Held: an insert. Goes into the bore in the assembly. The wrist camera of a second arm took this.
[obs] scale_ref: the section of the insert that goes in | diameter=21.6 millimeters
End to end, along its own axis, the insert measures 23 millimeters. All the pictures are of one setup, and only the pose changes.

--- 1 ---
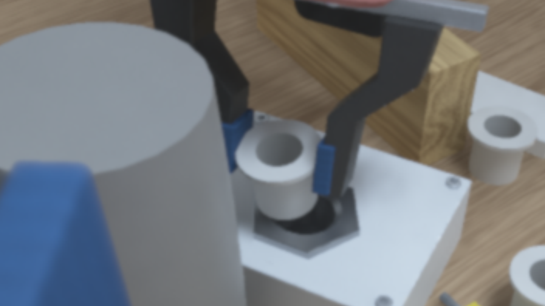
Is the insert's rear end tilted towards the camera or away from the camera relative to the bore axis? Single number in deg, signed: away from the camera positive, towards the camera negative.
-5

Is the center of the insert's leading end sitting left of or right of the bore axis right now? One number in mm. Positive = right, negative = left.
-6.4

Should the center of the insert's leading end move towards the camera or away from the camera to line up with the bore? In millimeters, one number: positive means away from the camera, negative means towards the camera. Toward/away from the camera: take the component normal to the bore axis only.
-2.2

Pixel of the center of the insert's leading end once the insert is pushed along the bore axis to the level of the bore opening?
(286, 204)

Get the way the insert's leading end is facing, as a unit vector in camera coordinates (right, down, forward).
[0.08, 0.65, 0.76]

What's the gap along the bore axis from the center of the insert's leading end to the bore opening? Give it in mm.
4.1 mm

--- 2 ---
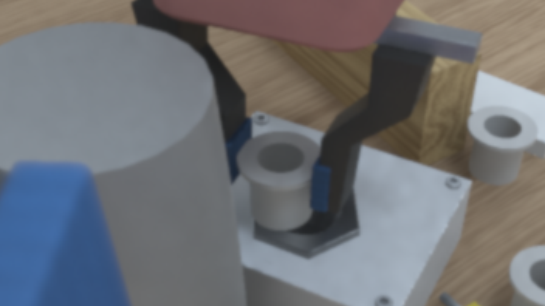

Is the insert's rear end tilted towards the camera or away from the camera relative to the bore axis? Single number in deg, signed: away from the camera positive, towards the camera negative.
1

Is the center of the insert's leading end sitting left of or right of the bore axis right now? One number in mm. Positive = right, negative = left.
-8.4

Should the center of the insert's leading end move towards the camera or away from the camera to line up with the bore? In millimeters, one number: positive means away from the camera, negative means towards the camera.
1.0

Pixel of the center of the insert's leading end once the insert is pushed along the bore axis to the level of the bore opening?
(281, 210)

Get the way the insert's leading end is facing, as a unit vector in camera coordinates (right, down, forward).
[-0.02, 0.73, 0.68]

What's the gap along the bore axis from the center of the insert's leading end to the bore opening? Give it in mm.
0.8 mm

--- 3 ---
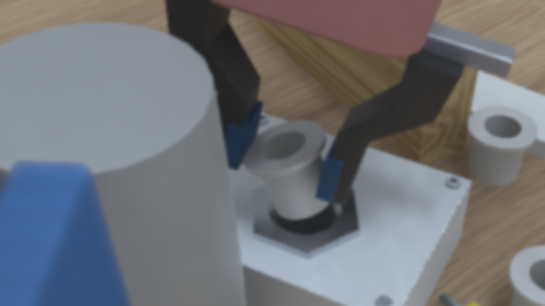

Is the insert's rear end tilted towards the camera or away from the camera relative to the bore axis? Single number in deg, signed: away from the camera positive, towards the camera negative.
6

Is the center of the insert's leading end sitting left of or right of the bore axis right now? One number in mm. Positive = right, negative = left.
0.0

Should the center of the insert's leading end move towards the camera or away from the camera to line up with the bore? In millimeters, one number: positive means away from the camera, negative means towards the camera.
0.0

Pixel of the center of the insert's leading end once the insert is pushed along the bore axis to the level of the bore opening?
(304, 209)

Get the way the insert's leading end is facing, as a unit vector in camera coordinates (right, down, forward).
[0.30, 0.75, 0.59]

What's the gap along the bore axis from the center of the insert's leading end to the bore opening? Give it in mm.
4.9 mm

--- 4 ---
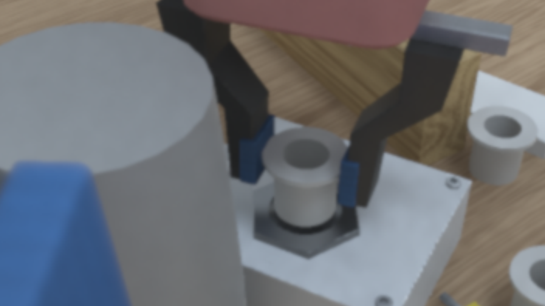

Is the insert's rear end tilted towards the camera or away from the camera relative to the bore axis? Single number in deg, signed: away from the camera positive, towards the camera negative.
0

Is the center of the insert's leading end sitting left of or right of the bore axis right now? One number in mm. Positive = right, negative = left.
0.0

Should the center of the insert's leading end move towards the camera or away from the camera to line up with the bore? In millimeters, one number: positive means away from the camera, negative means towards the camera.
0.0

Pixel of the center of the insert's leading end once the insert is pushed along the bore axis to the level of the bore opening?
(305, 209)

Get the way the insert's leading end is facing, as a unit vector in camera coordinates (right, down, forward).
[-0.02, 0.72, 0.69]

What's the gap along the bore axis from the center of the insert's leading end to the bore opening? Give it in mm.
2.0 mm

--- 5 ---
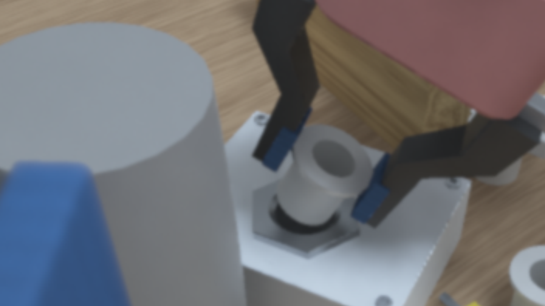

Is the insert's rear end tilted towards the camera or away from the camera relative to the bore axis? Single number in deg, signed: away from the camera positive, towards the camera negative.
-7

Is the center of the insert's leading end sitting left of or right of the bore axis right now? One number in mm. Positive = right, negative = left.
-0.1

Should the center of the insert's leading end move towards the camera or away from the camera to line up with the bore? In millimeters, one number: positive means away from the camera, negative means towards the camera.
0.0

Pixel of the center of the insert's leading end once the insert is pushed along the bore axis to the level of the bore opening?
(304, 209)

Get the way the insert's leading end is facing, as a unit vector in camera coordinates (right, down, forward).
[-0.42, 0.57, 0.71]

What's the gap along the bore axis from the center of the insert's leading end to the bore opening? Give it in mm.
4.7 mm

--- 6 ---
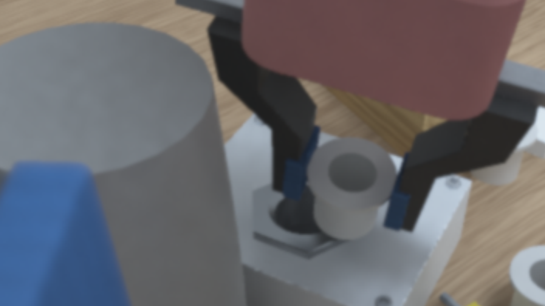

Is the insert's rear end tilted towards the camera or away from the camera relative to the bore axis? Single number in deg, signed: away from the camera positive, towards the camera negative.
-12

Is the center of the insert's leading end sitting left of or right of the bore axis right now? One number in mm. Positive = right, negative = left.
14.1

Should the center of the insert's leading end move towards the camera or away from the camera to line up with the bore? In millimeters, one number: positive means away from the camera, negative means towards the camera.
7.0

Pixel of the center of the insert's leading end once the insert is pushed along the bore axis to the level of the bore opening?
(344, 224)

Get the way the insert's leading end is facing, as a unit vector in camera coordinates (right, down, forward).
[-0.07, 0.56, 0.83]

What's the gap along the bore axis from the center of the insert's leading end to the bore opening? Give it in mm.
5.5 mm

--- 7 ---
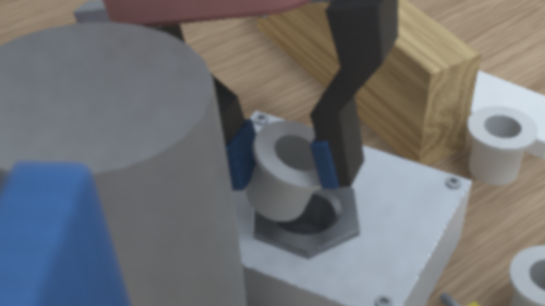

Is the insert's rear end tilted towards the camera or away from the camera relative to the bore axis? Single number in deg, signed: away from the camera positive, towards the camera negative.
-6

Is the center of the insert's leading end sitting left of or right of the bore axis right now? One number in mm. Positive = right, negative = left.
-10.3

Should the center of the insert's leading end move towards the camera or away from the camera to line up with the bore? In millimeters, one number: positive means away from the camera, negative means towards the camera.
-0.8

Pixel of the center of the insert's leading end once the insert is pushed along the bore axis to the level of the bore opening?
(275, 207)

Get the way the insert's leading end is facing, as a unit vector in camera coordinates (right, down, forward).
[-0.34, 0.60, 0.72]

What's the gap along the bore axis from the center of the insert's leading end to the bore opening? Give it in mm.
5.3 mm

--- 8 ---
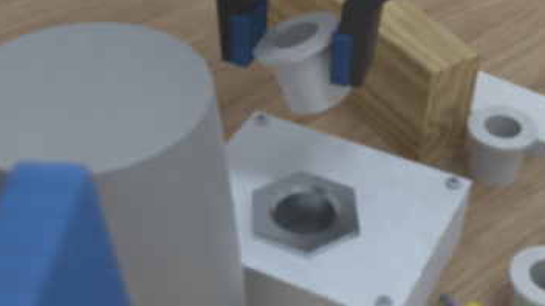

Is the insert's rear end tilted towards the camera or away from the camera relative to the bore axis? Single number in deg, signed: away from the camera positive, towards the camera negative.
7

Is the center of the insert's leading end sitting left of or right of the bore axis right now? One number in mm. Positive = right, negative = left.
4.3

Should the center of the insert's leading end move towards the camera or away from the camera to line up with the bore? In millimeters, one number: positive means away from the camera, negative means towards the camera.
-14.8

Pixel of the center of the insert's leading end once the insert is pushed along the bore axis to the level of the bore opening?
(317, 181)

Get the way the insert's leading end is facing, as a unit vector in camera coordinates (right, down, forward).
[0.34, 0.75, 0.57]

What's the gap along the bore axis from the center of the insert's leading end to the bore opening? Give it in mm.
38.6 mm
